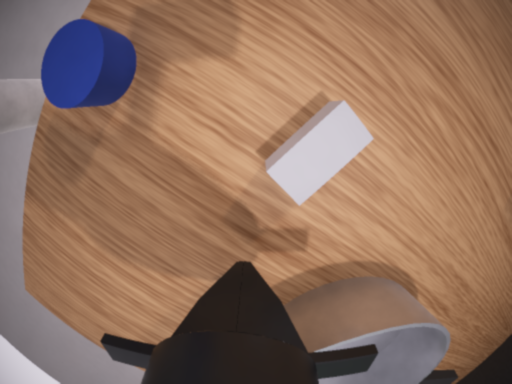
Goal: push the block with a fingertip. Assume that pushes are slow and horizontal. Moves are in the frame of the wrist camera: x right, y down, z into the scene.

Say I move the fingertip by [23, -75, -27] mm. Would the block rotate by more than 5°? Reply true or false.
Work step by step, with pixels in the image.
The push goes from [243, 263] to [285, 135].
In the image, it goes mostly up.
The center of mass is at [316, 149].
The push's line passes left of the center of mass.
Pushing up, left of the center of mass, turns it clockwise.
Answer: true
